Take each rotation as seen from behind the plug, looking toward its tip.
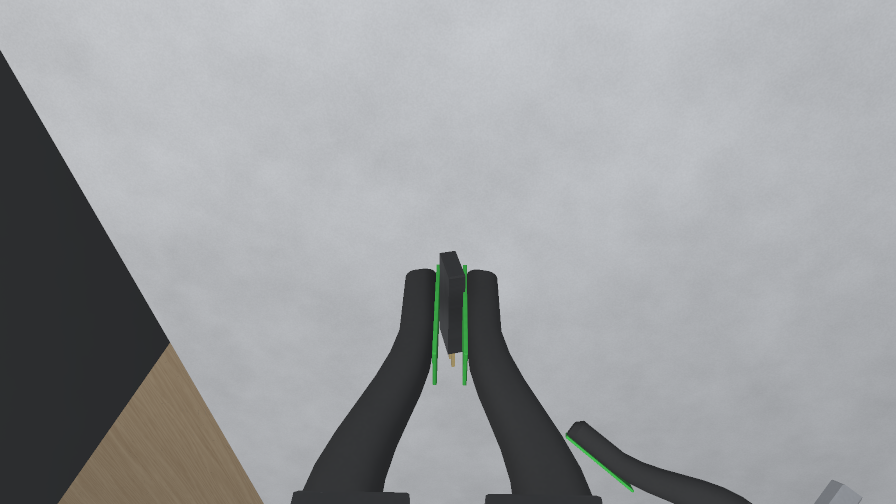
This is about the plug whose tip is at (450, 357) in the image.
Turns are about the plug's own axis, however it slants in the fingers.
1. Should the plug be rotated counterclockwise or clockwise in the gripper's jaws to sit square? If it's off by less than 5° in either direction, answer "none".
Clockwise
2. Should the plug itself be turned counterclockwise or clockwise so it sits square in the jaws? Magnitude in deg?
Clockwise, 14.5°
